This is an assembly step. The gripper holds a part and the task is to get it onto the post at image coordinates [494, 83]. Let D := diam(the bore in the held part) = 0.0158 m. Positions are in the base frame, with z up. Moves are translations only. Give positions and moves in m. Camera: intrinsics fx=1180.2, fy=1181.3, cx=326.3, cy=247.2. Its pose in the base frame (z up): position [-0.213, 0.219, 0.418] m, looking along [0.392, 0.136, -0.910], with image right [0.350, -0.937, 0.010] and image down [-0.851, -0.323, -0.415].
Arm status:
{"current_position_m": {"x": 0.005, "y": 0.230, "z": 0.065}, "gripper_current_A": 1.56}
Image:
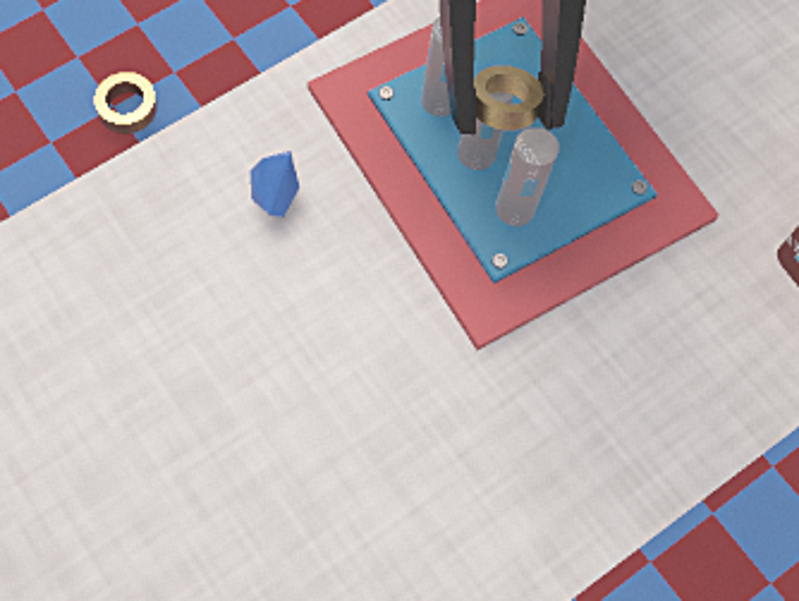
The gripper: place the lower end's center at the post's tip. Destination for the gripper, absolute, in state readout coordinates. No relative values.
{"x": 0.018, "y": 0.236, "z": 0.058}
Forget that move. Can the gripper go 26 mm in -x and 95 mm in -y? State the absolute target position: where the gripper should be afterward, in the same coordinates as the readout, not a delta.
{"x": -0.021, "y": 0.135, "z": 0.065}
